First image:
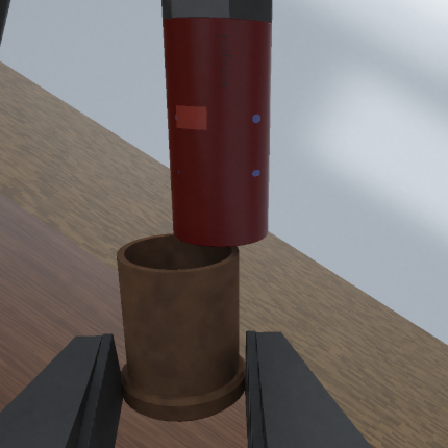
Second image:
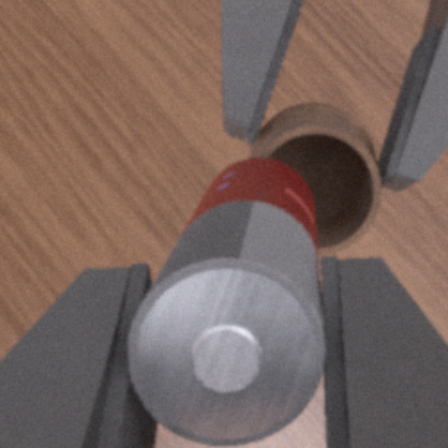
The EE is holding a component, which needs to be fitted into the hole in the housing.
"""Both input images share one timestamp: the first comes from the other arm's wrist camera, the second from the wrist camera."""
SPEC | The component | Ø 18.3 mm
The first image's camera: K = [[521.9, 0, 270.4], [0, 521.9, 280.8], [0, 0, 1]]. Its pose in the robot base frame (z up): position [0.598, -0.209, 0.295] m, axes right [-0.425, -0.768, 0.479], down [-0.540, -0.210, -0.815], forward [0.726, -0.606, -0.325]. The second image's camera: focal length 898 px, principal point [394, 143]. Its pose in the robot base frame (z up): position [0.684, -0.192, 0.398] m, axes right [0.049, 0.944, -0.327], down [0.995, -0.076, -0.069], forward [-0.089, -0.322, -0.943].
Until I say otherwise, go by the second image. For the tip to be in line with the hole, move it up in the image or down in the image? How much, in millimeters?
Up, 3.0 mm
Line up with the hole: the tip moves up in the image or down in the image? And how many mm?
Up, 3.0 mm
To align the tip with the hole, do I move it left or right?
Right
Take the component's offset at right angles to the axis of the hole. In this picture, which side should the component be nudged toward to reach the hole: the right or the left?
It should be nudged toward the right.
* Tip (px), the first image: [221, 233]
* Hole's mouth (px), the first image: [178, 250]
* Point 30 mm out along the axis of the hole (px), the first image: [170, 75]
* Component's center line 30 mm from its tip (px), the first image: [218, 66]
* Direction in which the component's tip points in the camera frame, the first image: [-0.02, 0.93, 0.37]
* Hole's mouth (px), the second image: [315, 191]
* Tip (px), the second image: [258, 212]
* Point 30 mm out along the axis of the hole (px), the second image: [319, 231]
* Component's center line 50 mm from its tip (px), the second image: [238, 305]
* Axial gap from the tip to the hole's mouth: 1.4 mm
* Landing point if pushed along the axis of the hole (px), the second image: [259, 210]
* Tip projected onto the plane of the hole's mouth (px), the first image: [221, 240]
